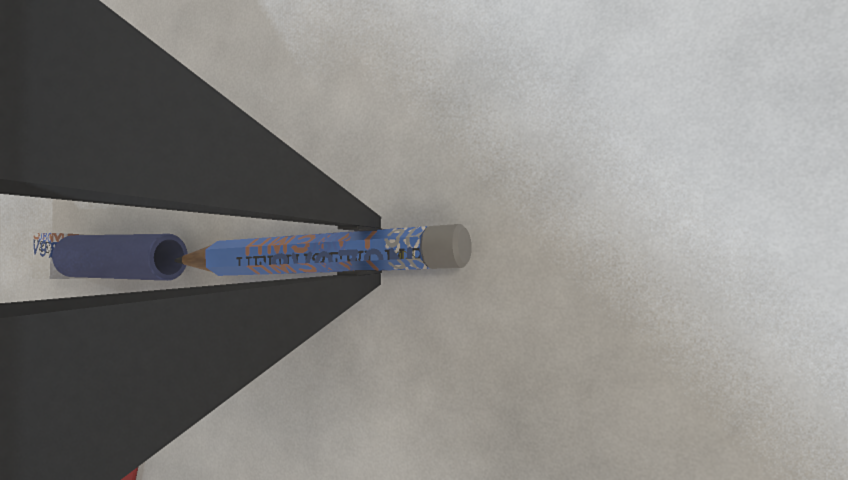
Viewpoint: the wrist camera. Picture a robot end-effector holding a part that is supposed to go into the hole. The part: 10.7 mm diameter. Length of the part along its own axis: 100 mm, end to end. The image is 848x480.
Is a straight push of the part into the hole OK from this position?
Not yet. Swing the part's back end 3° down in the image, pivoting on its leading end. Move the part 1 mm up in the image and 1 mm closer to the camera. Then guide it straight in.
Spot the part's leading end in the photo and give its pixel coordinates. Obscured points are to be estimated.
x=175, y=260
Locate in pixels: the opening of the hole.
x=169, y=257
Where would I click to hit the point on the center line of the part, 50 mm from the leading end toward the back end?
x=300, y=254
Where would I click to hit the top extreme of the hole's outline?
x=169, y=239
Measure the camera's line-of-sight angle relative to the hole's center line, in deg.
39°
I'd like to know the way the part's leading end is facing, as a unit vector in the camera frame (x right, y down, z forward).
[-0.90, 0.05, 0.44]
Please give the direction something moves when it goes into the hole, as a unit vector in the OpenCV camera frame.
[-0.89, 0.01, 0.45]
